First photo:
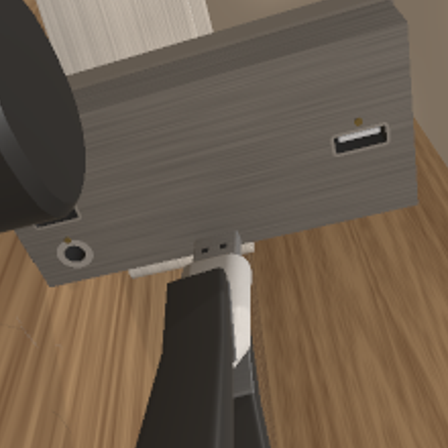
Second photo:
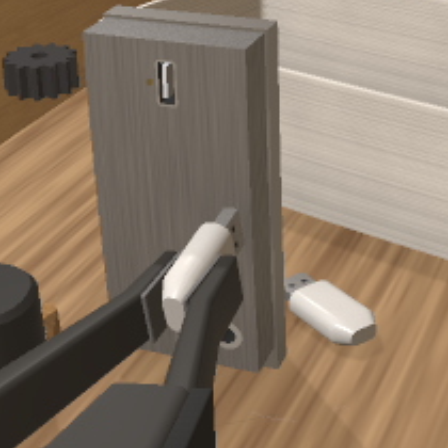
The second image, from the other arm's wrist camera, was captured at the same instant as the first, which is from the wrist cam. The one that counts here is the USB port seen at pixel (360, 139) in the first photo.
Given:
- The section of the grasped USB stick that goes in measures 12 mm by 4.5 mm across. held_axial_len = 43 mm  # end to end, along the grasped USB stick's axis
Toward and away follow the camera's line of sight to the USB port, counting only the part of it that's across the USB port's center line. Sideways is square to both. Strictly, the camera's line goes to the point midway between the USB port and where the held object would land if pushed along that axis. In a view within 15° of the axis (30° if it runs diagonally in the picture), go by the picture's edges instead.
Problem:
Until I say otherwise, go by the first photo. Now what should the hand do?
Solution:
Swing the grasped USB stick's back end 5° right, pivoting on its tip. Twist it 6° clockwise, as seen from its back end. Shift the grasped USB stick 40 mm right and 19 mm towards the camera. Then guide it straight in.
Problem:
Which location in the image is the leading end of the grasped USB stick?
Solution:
[218, 240]
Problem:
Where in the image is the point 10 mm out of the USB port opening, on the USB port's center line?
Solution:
[370, 162]
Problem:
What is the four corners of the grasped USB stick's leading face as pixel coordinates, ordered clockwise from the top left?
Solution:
[194, 239], [236, 228], [242, 241], [200, 251]
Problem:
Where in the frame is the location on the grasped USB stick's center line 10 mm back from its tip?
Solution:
[216, 265]
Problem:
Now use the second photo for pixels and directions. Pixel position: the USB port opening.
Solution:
[166, 83]
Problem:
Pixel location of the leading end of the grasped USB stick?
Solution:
[234, 225]
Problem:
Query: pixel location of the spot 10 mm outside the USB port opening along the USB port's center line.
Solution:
[150, 96]
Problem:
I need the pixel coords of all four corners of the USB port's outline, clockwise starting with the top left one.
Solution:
[157, 61], [173, 63], [175, 105], [159, 103]
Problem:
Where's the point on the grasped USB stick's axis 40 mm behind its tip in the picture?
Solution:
[179, 309]
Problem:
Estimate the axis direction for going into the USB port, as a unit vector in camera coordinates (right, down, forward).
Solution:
[0.24, -0.28, 0.93]
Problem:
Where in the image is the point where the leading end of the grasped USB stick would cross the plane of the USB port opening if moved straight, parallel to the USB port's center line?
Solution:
[236, 223]
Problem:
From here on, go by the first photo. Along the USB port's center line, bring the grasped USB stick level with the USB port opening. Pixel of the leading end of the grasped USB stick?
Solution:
[218, 236]
